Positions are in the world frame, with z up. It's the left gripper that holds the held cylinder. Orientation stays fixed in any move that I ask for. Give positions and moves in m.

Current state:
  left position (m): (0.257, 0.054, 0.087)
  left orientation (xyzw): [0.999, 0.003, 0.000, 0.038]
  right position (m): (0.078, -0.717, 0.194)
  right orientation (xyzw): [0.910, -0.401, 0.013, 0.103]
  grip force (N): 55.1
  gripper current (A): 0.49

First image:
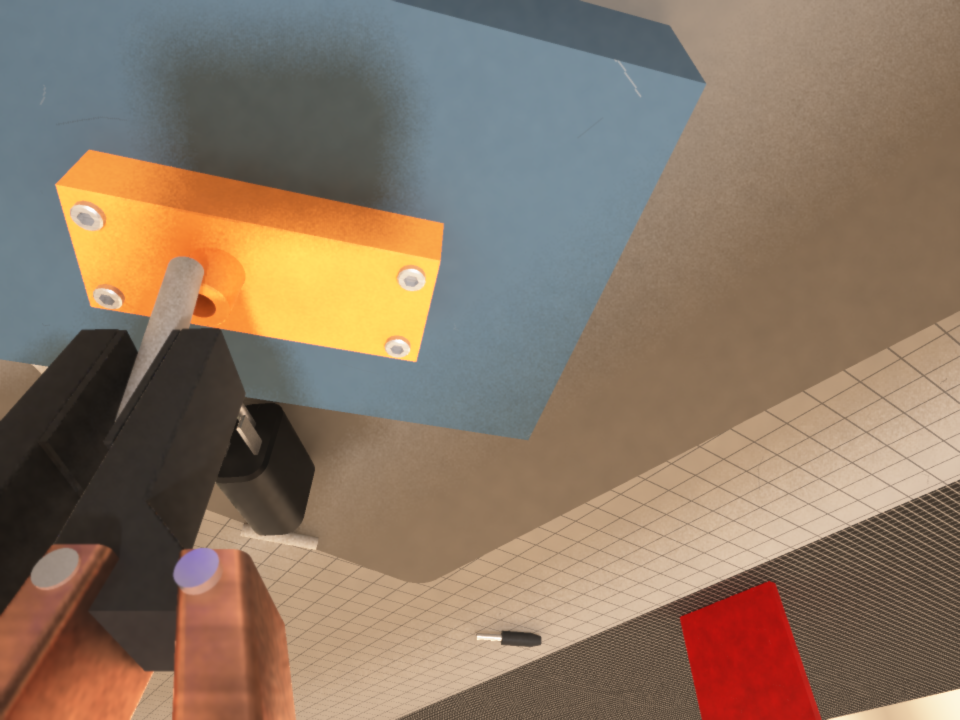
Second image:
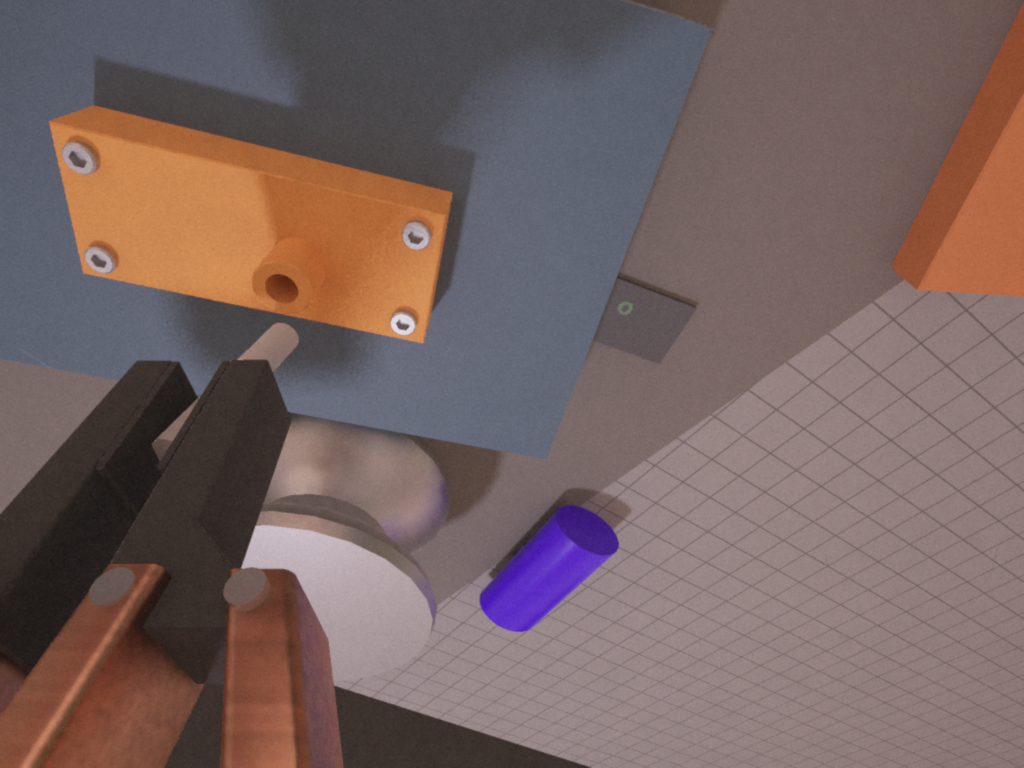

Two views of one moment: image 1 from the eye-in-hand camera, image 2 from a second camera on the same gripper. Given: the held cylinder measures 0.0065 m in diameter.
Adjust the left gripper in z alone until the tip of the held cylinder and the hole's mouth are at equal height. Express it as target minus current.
(0.000, 0.000, -0.001)

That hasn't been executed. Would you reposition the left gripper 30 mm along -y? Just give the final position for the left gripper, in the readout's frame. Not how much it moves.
(0.257, 0.024, 0.087)
